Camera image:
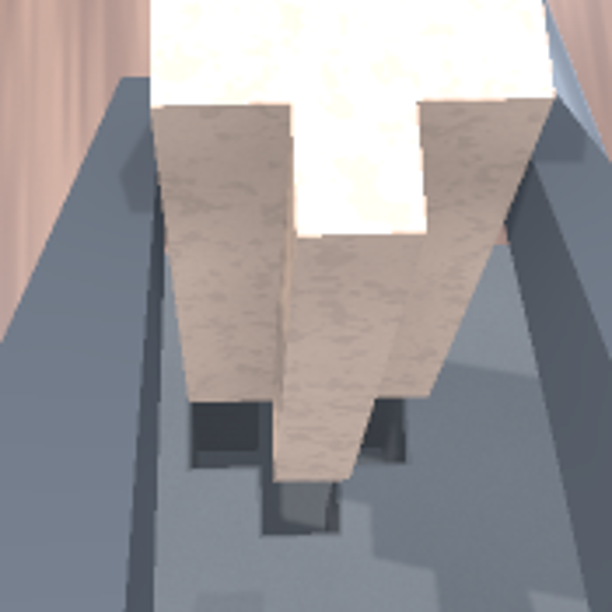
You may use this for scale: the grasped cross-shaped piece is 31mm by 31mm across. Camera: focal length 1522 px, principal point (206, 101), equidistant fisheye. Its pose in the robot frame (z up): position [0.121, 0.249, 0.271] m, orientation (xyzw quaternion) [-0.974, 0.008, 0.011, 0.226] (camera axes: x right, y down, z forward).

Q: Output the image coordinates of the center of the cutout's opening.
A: (297, 428)

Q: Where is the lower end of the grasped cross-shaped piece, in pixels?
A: (307, 364)

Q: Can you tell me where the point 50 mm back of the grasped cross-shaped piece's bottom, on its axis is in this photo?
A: (327, 223)

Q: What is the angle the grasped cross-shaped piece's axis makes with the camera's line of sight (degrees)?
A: 16°

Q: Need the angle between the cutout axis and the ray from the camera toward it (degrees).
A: 14°

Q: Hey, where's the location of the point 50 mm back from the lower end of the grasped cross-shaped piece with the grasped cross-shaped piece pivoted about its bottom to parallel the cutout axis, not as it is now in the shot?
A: (326, 223)

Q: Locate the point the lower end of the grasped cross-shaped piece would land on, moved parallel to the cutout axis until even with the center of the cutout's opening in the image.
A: (298, 434)

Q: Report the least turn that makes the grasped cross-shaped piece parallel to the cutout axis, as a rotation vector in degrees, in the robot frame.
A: [0, 0, 0]

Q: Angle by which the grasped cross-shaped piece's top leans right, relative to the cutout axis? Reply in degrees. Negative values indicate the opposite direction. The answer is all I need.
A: 0

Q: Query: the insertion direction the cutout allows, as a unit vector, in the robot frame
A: [0.00, 0.00, -1.00]
